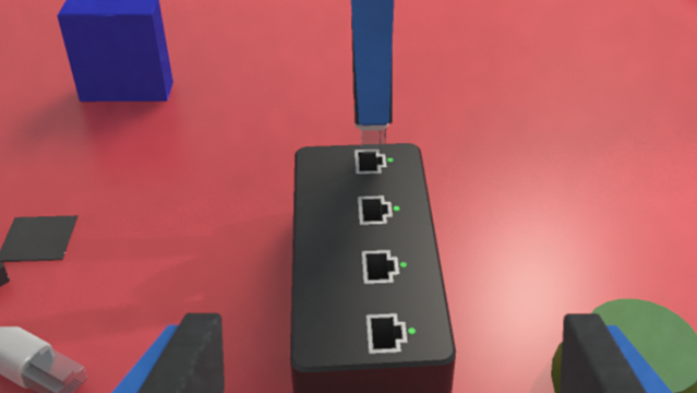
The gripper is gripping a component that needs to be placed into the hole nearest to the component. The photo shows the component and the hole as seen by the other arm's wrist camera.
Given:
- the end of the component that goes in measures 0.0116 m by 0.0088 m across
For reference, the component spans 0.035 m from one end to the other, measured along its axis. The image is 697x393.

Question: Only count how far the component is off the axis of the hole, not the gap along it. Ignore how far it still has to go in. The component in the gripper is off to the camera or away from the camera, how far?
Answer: Away from the camera, 3.6 mm.
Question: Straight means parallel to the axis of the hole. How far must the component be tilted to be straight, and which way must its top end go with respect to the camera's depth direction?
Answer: 16 degrees, top end away from the camera
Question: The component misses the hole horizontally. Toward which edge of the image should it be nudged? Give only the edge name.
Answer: left
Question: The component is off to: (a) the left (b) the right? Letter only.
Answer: b
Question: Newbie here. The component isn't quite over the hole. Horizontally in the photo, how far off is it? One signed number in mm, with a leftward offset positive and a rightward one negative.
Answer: -1.0 mm
